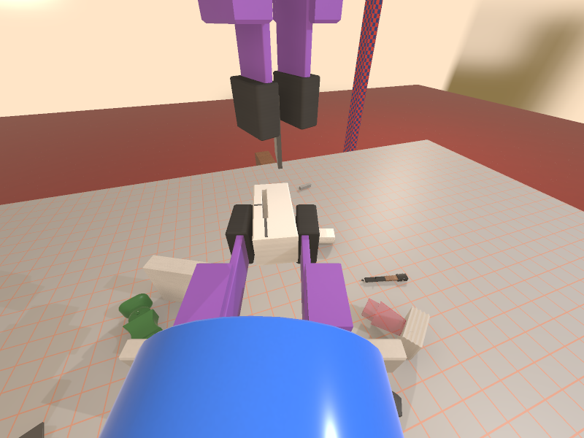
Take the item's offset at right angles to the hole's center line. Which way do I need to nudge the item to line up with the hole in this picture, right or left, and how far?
Left, 8.7 mm
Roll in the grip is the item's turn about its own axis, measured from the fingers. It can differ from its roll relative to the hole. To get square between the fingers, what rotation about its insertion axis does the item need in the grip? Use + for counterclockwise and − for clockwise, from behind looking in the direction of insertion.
30°
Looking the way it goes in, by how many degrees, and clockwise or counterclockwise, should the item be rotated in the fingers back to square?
It should be rotated 30° counterclockwise back to square.
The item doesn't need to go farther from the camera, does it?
No, it doesn't.
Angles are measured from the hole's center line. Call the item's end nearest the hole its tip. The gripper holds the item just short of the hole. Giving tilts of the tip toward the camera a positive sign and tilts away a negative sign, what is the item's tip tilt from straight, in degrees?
+4°
